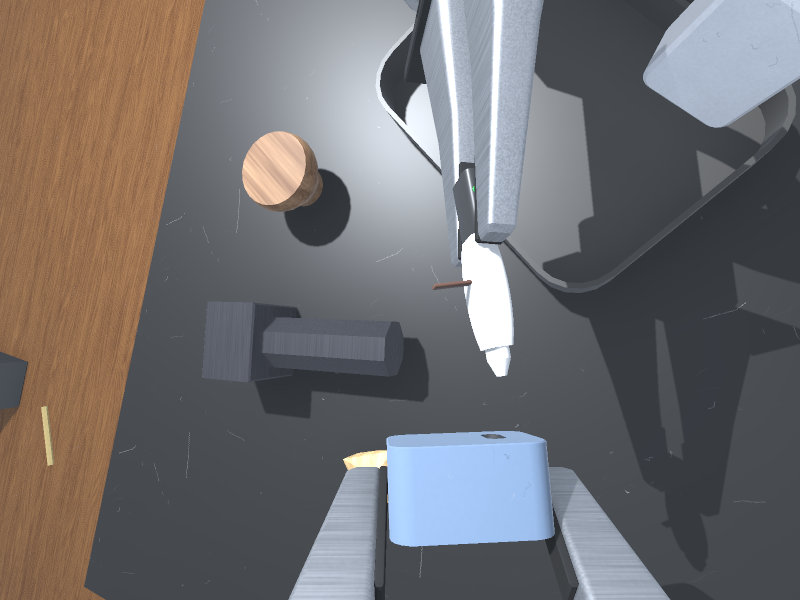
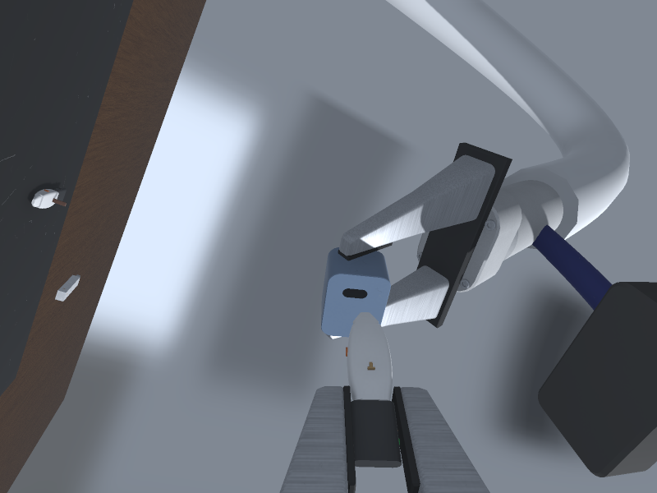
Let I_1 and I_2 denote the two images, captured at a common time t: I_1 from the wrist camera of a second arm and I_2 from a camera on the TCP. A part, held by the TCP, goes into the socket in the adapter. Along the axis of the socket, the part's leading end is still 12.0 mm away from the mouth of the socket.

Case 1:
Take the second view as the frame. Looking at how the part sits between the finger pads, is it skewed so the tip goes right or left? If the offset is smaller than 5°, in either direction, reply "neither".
neither
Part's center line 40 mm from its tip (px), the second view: (375, 448)

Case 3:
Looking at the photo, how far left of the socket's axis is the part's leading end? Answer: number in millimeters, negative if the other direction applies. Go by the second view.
-3

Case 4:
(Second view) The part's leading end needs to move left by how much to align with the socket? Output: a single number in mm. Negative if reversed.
3
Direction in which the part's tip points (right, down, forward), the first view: [0.15, 0.97, -0.18]
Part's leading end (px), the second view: (365, 313)

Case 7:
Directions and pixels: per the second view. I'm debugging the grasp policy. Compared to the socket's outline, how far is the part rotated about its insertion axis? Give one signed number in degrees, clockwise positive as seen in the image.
-6°

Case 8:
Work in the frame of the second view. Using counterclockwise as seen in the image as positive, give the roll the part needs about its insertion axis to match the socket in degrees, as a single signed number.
-6

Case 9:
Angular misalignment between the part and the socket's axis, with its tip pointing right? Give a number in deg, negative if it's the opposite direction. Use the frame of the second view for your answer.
1
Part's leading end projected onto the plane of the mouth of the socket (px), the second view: (362, 289)
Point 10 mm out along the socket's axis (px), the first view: (489, 386)

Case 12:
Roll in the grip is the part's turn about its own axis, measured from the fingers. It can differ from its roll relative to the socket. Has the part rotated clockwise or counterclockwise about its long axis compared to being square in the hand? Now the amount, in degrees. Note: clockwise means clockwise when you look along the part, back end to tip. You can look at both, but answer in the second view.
0°
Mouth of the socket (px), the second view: (354, 293)
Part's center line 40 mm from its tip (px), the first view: (467, 193)
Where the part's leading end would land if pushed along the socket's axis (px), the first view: (506, 437)
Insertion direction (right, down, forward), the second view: [0.01, -0.54, 0.84]

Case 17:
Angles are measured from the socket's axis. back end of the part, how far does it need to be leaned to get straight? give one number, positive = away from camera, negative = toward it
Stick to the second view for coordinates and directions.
-6°

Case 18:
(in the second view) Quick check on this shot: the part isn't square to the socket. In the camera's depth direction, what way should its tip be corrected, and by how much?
Away from the camera, 6°
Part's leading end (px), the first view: (501, 376)
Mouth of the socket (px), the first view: (492, 436)

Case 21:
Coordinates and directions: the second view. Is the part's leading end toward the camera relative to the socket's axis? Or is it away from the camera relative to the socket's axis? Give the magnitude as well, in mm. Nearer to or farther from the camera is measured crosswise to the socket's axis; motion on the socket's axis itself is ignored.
Toward, 2 mm
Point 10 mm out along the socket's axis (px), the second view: (356, 313)

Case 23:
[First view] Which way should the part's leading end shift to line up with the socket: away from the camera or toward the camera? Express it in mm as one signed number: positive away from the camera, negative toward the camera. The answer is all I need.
2

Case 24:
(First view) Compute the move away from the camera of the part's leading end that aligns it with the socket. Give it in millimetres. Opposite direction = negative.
2

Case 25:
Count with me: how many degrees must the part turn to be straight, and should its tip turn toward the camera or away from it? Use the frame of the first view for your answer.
2 degrees, toward the camera.

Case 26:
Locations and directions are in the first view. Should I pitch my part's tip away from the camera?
No.
